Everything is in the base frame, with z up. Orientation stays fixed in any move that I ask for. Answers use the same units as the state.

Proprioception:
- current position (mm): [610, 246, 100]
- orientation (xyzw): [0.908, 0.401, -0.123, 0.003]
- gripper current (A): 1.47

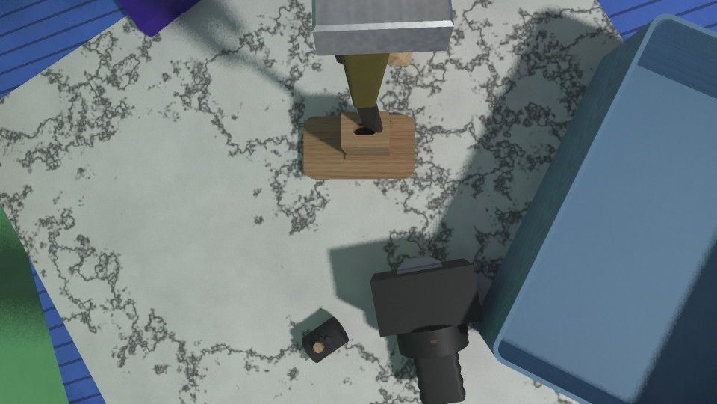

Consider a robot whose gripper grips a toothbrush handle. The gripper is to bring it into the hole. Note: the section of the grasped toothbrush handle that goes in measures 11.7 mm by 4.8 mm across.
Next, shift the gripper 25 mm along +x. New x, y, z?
[635, 246, 100]
